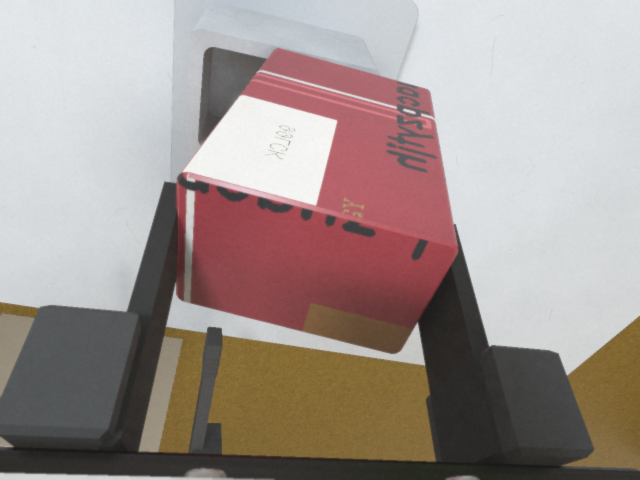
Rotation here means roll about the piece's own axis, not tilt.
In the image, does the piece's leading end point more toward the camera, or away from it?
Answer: Away
